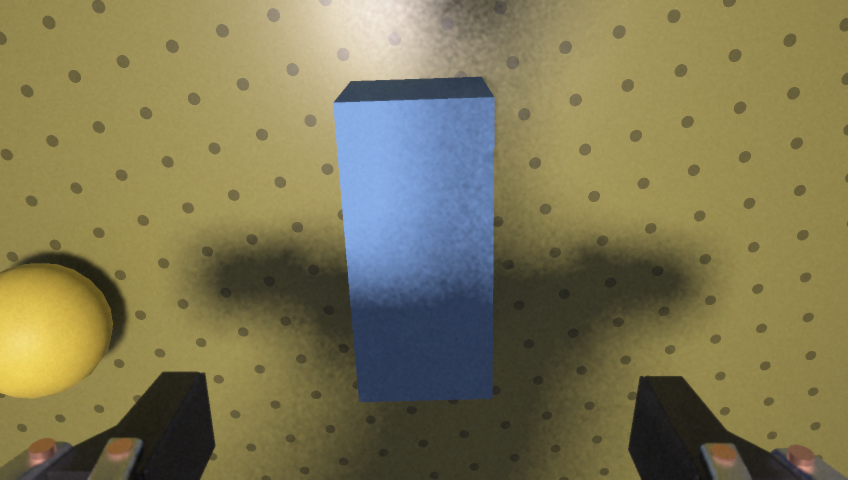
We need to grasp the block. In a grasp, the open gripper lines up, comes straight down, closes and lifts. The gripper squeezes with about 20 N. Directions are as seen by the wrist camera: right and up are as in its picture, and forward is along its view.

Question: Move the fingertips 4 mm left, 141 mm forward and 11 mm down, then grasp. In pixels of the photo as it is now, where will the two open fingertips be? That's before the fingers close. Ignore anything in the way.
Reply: (304, 352) and (526, 354)

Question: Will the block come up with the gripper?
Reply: Yes.

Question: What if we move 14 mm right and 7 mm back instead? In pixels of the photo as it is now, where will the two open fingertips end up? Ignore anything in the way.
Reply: (261, 416) and (702, 420)

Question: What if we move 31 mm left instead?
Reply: (84, 409) and (507, 413)

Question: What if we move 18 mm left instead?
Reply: (136, 409) and (559, 413)
